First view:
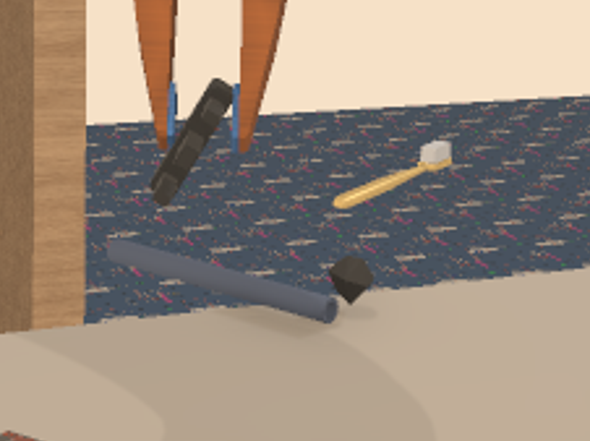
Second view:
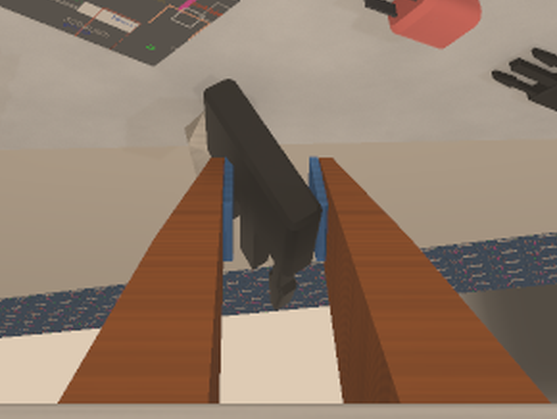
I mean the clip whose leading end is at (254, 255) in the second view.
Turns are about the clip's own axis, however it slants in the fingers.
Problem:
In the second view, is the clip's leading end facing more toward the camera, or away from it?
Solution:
Away
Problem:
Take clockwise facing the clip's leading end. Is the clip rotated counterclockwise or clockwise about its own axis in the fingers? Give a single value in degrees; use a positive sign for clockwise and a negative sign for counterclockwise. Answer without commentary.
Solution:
+30
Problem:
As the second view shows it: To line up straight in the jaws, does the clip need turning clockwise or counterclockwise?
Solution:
Clockwise
